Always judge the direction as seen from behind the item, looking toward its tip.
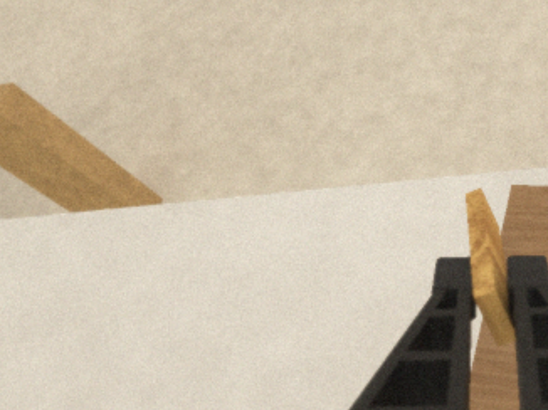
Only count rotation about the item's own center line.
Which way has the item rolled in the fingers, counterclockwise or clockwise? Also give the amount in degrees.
Counterclockwise, 21°
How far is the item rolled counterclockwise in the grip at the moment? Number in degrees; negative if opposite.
+21
